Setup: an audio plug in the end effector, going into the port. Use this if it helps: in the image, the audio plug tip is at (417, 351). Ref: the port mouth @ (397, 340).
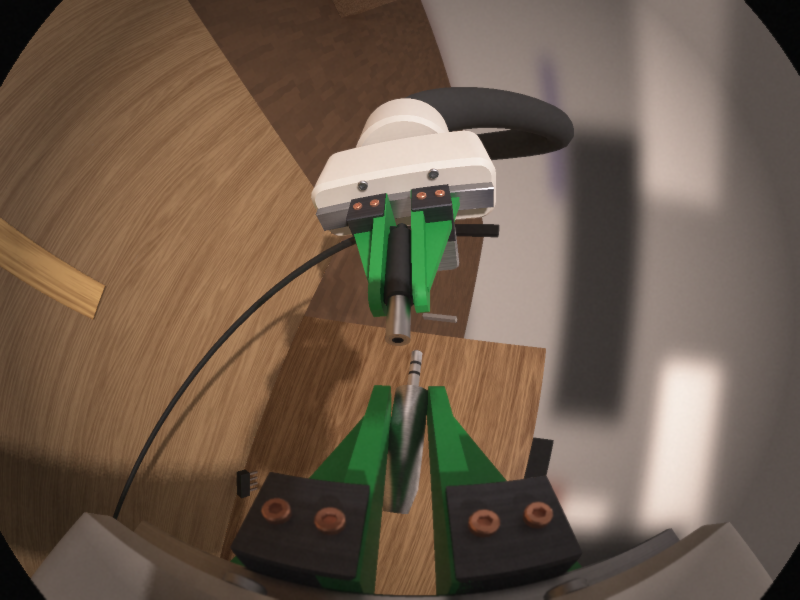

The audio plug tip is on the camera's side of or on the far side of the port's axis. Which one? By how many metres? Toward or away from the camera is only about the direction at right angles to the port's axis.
far side, 0.002 m
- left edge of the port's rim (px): (391, 340)
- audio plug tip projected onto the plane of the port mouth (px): (417, 344)
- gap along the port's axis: 0.003 m
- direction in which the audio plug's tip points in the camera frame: [0.13, -0.77, 0.62]
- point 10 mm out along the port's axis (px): (396, 369)
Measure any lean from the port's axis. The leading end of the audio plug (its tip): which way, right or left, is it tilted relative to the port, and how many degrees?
Right, 6°
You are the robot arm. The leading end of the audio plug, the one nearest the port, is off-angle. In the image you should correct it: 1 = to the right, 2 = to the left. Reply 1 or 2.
2
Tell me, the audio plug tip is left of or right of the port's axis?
right
